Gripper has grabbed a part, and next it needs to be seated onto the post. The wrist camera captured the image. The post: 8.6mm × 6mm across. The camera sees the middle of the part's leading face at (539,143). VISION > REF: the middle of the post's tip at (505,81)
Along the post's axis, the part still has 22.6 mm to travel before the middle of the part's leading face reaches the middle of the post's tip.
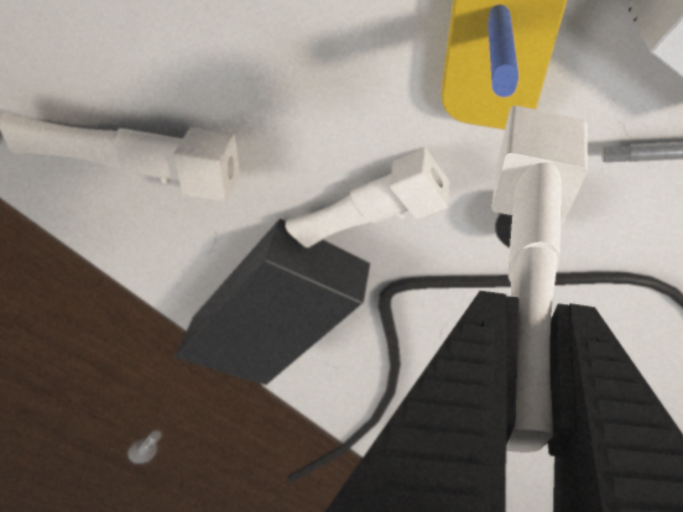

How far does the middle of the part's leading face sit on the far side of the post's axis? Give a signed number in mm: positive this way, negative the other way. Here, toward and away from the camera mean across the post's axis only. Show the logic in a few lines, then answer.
Leading end at (539,143), post at (505,81)
Gap along the axis ≈ 22.6 mm
Pushed straight on, it lands at (530,90)
Its miss has a component of 12.8 px to the far side
Scale that way ≈ 3.71 px/mm
Offset = 12.8 / 3.71 = 3.5 mm
Final answer: 3.5
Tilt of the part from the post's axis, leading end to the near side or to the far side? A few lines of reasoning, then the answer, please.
If it were straight, the part would be seen about 35° from end-on
It's seen about 45° from end-on
Its tail end leans 45 - 35 = 10° to the far side, so its leading end points to the near side
Final answer: near side
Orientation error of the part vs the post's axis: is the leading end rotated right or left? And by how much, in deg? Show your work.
Leading end at (539,143)
50 mm back along its center line: (528,360)
If it were straight, that would be at (570,334)
The difference has a component of 45.4 px left
At about 6.28 px/mm, that's 45.4 / 6.28 = 7.2 mm
Its tail end leans asin(7.2 / 50) = 8° that way, so its leading end points right
Final answer: 8° right
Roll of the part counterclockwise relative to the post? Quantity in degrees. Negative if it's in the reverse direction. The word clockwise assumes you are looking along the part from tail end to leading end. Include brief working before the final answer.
Across its leading end, its midline runs from (503,136) to (575,151)
Matched to the post, that would run from (503,136) to (574,151)
So it's rolled about 1° counterclockwise
Final answer: 1
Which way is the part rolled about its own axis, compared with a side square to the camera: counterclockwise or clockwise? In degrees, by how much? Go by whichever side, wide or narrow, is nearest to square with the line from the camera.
11° clockwise
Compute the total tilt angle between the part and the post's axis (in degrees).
12
